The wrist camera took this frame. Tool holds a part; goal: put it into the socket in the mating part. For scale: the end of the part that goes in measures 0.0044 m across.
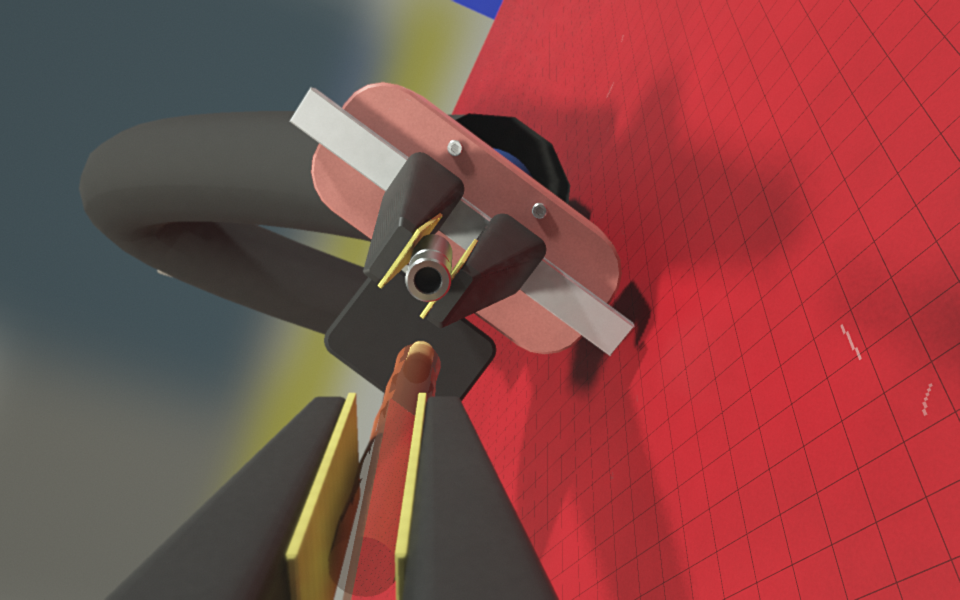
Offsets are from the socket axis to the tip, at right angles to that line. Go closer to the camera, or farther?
Closer.
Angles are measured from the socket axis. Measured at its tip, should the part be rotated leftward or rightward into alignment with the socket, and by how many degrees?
Leftward, 3°
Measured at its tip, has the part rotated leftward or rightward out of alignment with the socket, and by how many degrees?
Rightward, 3°
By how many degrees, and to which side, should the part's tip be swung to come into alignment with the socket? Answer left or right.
3 degrees, left
